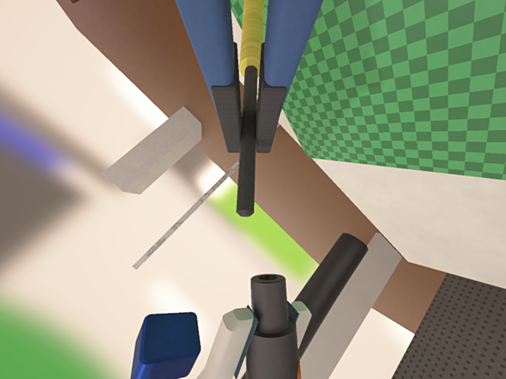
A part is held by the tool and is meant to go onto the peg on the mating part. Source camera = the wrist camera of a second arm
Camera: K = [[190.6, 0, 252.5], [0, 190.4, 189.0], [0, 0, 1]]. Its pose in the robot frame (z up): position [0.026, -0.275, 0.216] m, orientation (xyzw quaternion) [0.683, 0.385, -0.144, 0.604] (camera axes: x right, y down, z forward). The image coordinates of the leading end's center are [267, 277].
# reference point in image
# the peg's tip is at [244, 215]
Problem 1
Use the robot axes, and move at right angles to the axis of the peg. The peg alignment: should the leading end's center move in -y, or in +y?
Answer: +y
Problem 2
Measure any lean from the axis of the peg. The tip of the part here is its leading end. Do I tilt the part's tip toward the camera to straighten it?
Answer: No.
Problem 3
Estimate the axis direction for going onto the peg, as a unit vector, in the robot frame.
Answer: [-0.54, -0.35, -0.77]
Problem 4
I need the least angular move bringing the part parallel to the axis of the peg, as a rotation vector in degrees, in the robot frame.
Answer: [-4, -7, 6]
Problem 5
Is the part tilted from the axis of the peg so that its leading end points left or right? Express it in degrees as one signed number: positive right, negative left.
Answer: -4
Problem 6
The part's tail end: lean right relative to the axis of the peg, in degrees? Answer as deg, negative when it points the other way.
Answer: 4
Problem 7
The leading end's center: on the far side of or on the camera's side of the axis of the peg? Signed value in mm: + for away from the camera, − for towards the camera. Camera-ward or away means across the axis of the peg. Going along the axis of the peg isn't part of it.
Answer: 6
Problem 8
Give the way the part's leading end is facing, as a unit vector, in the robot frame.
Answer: [-0.66, -0.23, -0.72]
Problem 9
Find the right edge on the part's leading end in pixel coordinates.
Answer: [285, 276]
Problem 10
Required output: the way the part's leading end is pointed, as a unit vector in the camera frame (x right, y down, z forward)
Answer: [-0.04, -0.98, 0.20]
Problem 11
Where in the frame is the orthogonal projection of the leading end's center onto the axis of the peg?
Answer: [242, 278]
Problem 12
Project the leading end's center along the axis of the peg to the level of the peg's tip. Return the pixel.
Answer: [267, 220]
